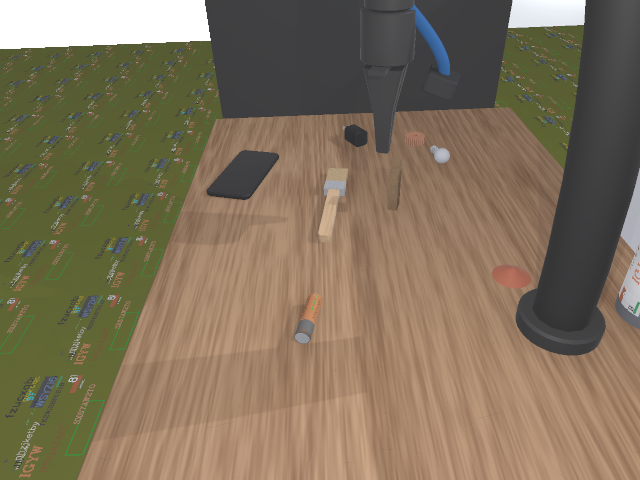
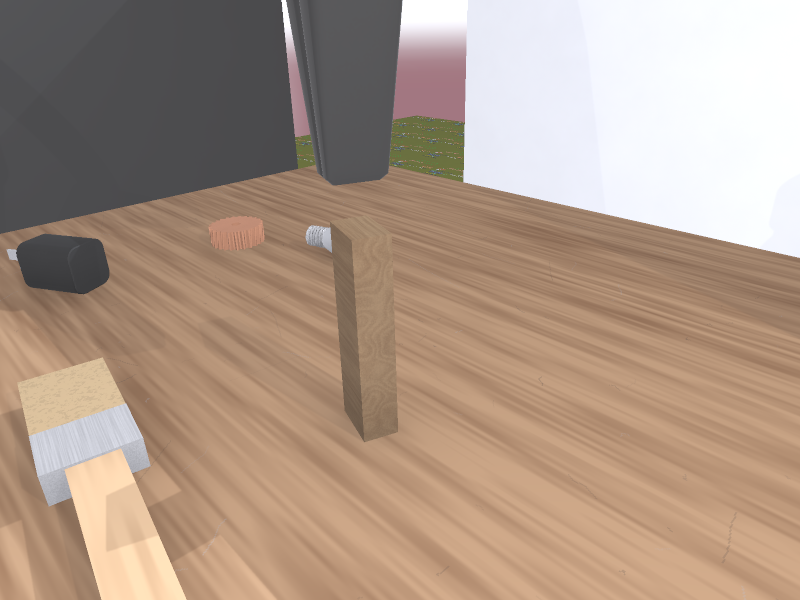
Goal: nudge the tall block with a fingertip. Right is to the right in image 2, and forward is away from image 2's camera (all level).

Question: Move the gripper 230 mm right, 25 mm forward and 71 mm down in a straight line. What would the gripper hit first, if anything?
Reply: Nothing
